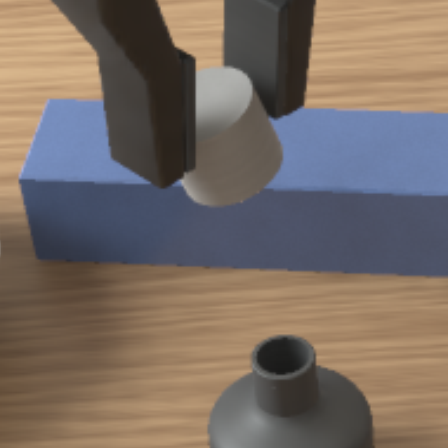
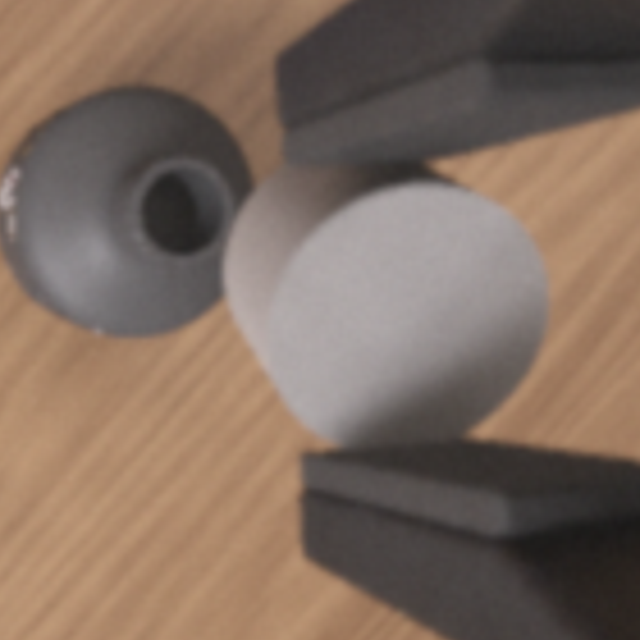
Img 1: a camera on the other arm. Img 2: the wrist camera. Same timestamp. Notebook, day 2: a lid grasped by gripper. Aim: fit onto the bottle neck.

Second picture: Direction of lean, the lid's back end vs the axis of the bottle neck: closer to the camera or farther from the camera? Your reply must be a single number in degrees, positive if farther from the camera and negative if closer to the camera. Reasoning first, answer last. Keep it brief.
Leading end at (342, 262)
10 mm back along its center line: (386, 305)
If it were straight, that would be at (412, 266)
The difference has a component of 20.8 px closer to the camera
At about 14.33 px/mm, that's 20.8 / 14.33 = 1.5 mm
Its back end leans asin(1.5 / 10) = 9° that way, so its leading end points farther from the camera
So: -9

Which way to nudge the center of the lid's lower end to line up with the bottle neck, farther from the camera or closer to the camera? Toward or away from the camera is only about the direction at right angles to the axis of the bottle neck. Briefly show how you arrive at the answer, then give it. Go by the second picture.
The second picture: leading end at (342, 262), bottle neck at (183, 211)
The first picture: leading end at (234, 168), bottle neck at (282, 356)
Let g be the gap along the axis, d the offset away from the second picture's camera, and s the offset downward in the second picture
s ≈ 4.2 mm
In the second picture it looks 11.4 mm out along the axis: 0.31 g + 0.95 d - 0.05 s = 11.4
In the first picture it looks 31.2 mm out along the axis: 0.72 g - 0.53 d - 0.44 s = 31.2
Solving: g = 44.3 mm, d = -2.2 mm
So: farther

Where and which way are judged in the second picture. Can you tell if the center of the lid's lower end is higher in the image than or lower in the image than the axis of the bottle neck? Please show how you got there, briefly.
Leading end at (342, 262), bottle neck at (183, 211)
Gap along the axis ≈ 44.1 mm
Pushed straight on, it lands at (162, 250)
Its miss has a component of 39.0 px down in the image
Scale that way ≈ 9.27 px/mm
Offset = 39.0 / 9.27 = 4.2 mm
So: lower

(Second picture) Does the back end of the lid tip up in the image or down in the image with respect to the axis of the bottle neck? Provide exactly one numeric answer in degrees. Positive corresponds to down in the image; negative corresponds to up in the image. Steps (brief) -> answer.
Leading end at (342, 262)
10 mm back along its center line: (386, 305)
If it were straight, that would be at (412, 266)
The difference has a component of 38.8 px down in the image
At about 15.67 px/mm, that's 38.8 / 15.67 = 2.5 mm
Its back end leans asin(2.5 / 10) = 14° that way, so its leading end points up in the image
So: 14
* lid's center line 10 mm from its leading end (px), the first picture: (211, 124)
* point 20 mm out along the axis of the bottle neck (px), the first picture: (274, 273)
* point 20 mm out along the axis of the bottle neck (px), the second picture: (250, 208)
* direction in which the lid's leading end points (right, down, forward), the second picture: [-0.04, -0.39, 0.92]
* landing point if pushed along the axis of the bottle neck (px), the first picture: (257, 362)
